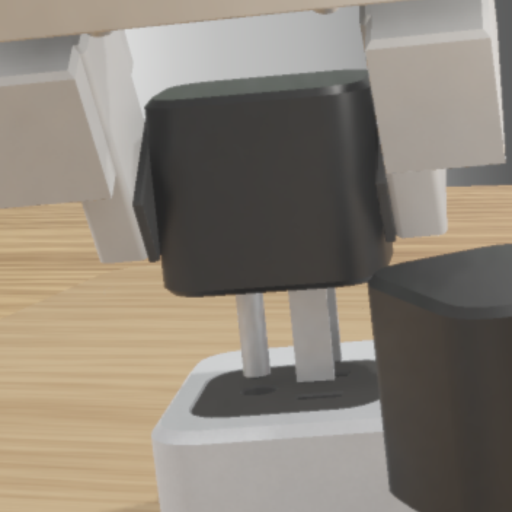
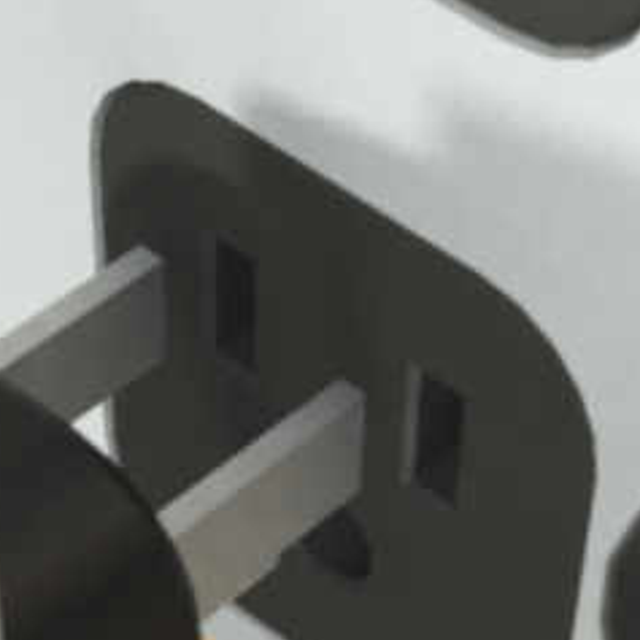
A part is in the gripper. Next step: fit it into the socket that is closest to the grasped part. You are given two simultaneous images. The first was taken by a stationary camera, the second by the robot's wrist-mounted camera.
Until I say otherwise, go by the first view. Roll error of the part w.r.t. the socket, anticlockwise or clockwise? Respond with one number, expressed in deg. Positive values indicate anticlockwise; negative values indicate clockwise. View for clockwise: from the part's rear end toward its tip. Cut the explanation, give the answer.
0
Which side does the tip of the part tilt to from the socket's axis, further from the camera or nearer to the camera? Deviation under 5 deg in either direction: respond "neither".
neither
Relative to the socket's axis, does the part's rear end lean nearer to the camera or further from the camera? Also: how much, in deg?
0 deg
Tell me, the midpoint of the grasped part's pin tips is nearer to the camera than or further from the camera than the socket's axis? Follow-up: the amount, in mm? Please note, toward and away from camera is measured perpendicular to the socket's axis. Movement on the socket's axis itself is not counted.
further, 3.4 mm
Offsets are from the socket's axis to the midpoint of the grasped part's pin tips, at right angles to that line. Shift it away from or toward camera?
Toward
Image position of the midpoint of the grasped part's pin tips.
[291, 374]
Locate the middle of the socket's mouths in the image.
[292, 387]
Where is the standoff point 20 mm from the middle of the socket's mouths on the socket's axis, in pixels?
[279, 273]
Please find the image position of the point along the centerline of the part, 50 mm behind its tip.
[261, 86]
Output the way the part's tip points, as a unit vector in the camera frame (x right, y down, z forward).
[0.10, 0.99, 0.13]
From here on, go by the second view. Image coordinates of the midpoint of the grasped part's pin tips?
[254, 441]
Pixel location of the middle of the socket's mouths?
[326, 452]
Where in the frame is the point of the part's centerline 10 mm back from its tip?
[106, 549]
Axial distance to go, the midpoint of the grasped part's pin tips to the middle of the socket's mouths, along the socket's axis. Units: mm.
1.5 mm
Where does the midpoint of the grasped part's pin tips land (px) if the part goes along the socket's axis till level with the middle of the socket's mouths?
[274, 425]
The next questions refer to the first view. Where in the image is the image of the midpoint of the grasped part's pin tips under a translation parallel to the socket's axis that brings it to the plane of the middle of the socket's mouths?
[291, 382]
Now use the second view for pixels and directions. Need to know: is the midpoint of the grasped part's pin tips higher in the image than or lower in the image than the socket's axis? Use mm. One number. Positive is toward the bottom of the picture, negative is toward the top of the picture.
-2.5
